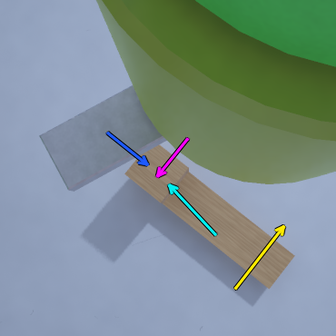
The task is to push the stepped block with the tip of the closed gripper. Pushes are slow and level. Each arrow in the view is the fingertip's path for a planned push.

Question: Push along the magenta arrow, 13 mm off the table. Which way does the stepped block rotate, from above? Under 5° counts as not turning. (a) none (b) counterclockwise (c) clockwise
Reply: b
